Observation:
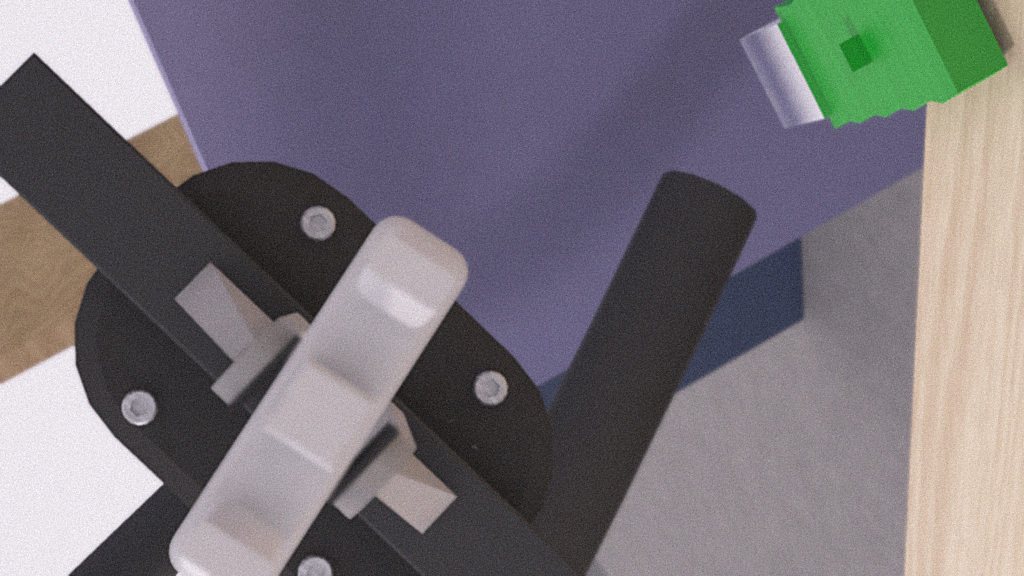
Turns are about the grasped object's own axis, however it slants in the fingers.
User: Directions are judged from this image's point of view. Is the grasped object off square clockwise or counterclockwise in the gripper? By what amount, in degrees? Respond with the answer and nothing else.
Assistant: counterclockwise, 11°
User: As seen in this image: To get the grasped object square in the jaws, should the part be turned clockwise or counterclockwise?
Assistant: clockwise
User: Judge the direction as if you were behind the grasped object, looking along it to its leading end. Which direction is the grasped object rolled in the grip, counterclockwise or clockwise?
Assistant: clockwise
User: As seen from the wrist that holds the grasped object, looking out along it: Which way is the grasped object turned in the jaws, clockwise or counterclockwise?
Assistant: clockwise
